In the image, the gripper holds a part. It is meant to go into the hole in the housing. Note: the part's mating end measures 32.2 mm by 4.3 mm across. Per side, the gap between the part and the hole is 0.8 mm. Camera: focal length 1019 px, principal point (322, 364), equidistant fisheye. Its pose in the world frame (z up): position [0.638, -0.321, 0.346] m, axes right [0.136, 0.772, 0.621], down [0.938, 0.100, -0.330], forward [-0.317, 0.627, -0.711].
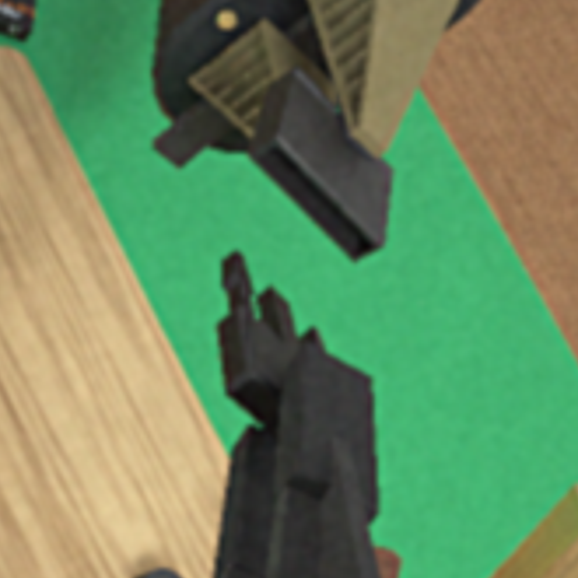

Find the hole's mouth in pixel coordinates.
(317, 203)

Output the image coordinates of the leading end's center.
(272, 298)

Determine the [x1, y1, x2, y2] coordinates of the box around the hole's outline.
[255, 144, 375, 257]

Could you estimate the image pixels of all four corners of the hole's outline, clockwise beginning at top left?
(255, 158), (276, 144), (375, 246), (355, 257)

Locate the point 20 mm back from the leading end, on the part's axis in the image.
(284, 352)

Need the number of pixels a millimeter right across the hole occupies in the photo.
4.6

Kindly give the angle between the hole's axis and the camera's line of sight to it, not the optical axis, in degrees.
39°

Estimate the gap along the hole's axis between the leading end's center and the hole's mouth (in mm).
19.9 mm

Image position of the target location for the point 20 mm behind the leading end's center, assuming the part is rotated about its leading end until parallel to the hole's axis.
(256, 367)

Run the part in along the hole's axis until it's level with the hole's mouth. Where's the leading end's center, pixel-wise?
(286, 238)

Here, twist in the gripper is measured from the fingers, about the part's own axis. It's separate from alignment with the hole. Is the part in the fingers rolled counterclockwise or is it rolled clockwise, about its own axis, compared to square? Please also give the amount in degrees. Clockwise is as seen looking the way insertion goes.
clockwise, 21°

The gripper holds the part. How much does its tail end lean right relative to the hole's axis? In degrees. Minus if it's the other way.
13

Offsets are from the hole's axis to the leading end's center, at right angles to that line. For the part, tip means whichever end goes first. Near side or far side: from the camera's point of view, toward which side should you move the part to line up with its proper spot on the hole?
Near side

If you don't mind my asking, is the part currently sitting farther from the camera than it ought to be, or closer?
farther

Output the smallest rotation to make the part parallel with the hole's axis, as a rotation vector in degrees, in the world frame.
[9, 16, -5]

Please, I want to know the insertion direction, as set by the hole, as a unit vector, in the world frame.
[-0.88, 0.44, -0.17]

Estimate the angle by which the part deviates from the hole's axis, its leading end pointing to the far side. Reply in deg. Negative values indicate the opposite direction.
14

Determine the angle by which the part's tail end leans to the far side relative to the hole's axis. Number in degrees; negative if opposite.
-14

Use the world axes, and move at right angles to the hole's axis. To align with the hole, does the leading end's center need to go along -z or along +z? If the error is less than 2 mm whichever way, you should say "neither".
+z

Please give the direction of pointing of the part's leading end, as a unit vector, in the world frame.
[-0.82, 0.32, -0.47]

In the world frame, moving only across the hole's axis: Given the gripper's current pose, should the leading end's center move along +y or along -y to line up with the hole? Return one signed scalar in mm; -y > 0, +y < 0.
0.4

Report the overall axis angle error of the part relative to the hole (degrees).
19°
